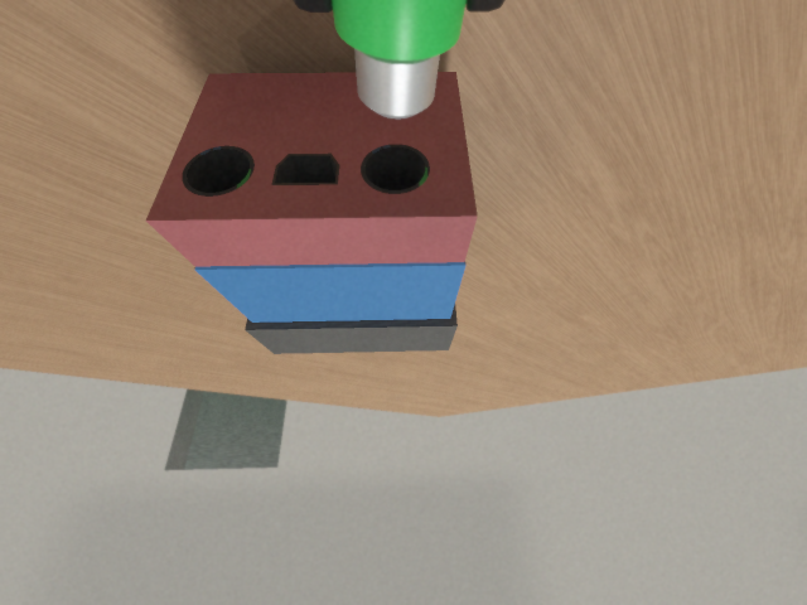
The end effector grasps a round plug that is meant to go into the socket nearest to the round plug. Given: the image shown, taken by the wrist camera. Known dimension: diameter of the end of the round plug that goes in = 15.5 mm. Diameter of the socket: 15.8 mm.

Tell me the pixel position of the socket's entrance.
(395, 168)
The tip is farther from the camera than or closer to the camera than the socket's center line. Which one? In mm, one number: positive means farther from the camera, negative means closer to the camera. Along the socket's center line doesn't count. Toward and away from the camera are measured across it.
-1.9
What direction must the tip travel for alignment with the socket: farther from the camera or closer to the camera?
farther
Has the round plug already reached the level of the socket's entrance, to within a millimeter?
no
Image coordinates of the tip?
(395, 101)
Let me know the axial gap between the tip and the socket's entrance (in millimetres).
19.4 mm
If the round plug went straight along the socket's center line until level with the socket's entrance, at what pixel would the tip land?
(398, 173)
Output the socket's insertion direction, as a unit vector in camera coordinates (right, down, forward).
[-0.01, 0.47, 0.88]
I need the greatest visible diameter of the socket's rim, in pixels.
60 px
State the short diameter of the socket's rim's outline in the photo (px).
43 px
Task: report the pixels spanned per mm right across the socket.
3.8
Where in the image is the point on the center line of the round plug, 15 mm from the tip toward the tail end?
(398, 17)
